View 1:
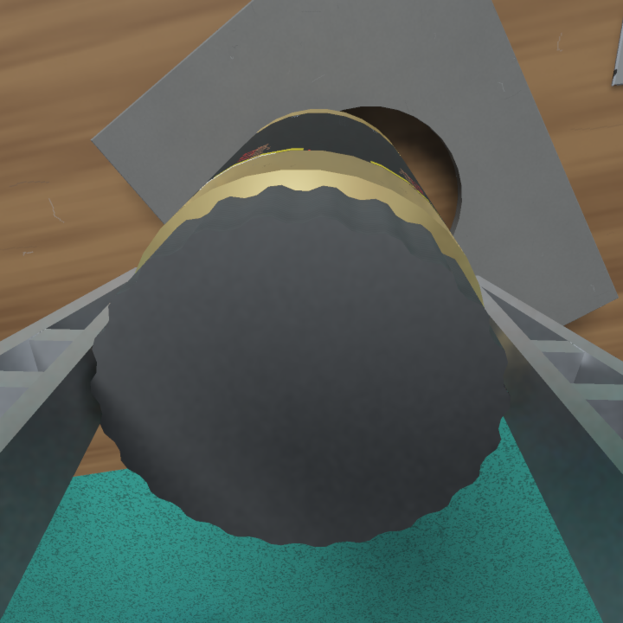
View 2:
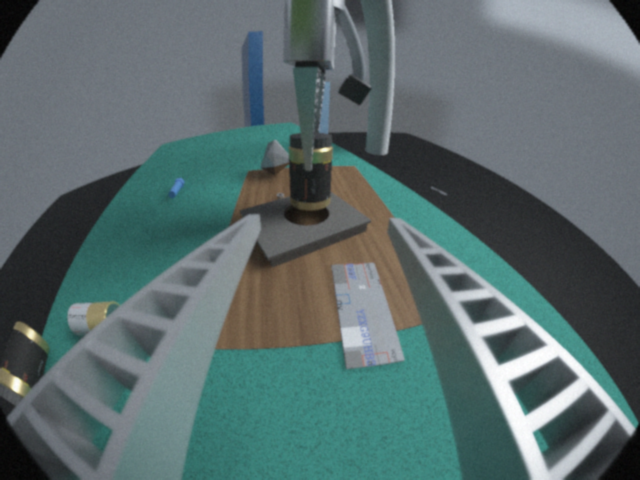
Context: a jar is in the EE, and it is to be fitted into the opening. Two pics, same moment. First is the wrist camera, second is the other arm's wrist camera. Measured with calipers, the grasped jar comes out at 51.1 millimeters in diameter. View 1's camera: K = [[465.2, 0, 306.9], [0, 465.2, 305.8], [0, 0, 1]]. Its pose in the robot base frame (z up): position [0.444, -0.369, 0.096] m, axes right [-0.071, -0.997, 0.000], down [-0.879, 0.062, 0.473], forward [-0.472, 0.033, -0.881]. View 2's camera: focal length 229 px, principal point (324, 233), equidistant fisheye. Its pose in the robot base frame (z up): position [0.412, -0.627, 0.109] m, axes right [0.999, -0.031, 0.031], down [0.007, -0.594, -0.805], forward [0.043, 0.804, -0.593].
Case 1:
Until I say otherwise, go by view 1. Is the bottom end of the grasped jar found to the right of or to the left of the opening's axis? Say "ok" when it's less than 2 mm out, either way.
left
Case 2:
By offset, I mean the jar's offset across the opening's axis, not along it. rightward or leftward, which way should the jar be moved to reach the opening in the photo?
rightward
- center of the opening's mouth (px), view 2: (306, 212)
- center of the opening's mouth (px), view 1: (364, 210)
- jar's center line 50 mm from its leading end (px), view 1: (310, 285)
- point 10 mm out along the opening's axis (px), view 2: (306, 205)
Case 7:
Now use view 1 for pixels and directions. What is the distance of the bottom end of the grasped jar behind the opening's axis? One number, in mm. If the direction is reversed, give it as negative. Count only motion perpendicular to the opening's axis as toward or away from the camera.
-6.7
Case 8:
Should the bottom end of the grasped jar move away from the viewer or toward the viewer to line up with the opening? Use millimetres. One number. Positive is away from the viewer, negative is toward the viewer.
6.7
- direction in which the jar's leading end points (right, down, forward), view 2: [-0.03, 0.83, 0.55]
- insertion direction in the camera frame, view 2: [-0.03, 0.80, 0.59]
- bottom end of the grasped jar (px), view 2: (310, 202)
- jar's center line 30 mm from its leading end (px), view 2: (310, 180)
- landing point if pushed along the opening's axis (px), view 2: (310, 207)
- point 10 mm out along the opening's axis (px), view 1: (368, 221)
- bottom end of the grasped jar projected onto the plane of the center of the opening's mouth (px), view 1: (318, 199)
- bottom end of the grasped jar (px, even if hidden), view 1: (318, 207)
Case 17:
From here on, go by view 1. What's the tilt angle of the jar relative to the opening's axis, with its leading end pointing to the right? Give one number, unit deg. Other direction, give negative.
3
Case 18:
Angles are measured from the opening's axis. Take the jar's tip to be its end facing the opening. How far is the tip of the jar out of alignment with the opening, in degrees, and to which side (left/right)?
3 degrees, right
